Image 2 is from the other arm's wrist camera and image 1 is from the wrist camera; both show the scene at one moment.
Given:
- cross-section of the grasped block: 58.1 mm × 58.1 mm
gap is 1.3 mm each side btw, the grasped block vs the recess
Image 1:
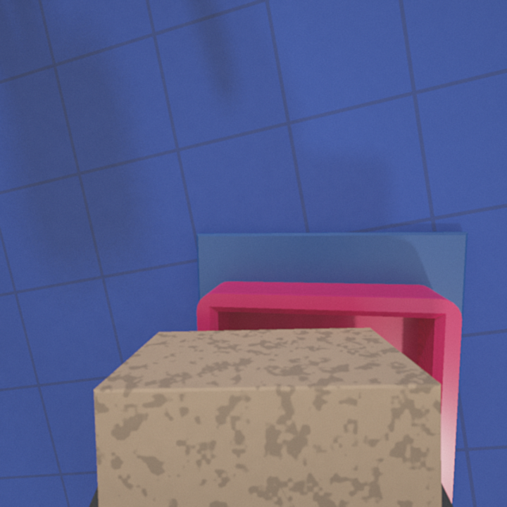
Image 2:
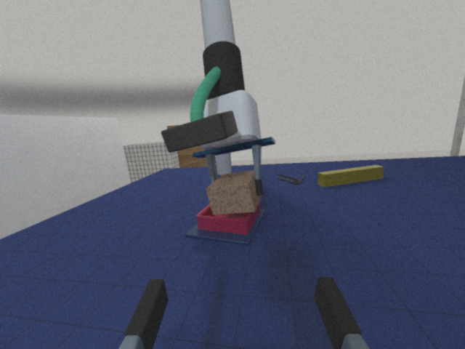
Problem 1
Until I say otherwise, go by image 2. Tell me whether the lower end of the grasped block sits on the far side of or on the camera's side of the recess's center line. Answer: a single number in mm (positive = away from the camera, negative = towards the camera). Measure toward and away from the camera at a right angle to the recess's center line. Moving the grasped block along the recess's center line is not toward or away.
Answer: -4.2
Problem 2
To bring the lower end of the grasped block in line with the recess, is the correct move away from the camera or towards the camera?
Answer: Away
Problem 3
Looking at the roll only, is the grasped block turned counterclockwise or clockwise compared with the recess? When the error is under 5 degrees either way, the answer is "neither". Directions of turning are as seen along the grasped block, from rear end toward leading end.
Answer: neither
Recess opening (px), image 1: (320, 418)
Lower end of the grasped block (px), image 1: (266, 432)
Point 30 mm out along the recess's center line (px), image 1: (324, 504)
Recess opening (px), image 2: (229, 207)
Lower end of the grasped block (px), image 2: (239, 203)
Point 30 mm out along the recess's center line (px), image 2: (228, 187)
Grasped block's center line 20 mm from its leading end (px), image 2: (236, 190)
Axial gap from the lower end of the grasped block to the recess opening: 6.3 mm
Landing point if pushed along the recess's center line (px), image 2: (240, 207)
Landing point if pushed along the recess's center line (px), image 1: (269, 419)
